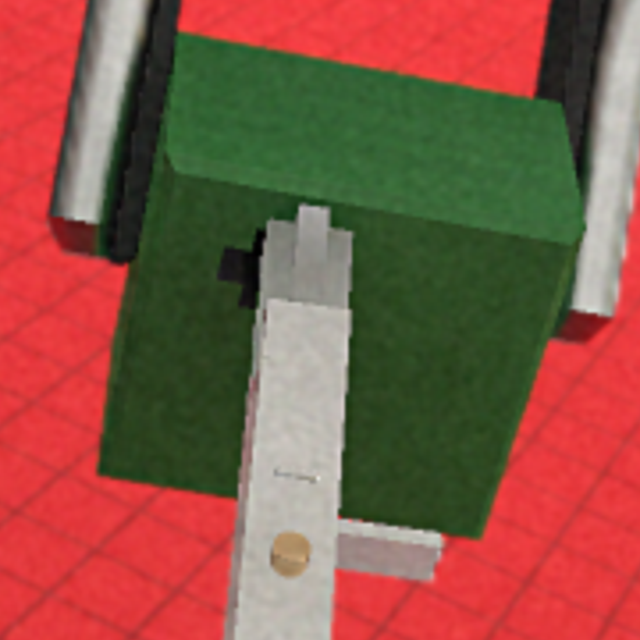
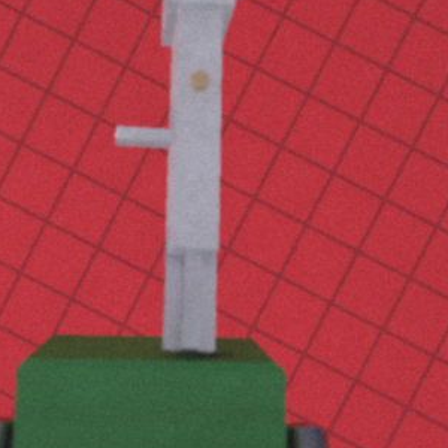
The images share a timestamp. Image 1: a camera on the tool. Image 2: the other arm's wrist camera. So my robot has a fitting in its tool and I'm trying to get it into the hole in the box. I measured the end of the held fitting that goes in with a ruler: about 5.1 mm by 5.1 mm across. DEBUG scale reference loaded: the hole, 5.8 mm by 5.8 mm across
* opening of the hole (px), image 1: [267, 271]
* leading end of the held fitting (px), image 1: [308, 234]
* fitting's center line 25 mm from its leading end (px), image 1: [279, 581]
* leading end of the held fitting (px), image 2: [188, 351]
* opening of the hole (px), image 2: [204, 354]
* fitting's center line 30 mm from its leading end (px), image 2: [195, 70]
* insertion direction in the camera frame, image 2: [-0.02, 1.00, -0.08]
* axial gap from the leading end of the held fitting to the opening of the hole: 0.7 mm
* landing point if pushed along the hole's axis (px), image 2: [188, 358]
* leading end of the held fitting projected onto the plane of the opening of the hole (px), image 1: [308, 228]

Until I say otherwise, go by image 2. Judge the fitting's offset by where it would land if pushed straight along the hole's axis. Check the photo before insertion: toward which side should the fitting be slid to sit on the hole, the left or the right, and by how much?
The right, 1.6 mm

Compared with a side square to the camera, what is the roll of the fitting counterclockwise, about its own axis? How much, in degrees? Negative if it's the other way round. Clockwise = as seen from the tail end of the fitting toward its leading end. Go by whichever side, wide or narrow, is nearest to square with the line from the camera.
+6

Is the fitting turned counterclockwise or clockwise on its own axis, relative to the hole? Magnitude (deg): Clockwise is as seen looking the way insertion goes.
counterclockwise, 3°

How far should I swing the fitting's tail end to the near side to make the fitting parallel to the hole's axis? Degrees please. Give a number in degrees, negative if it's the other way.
+13

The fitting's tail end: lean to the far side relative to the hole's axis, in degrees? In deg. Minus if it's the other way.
+13

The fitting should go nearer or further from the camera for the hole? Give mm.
Further, 3.6 mm.
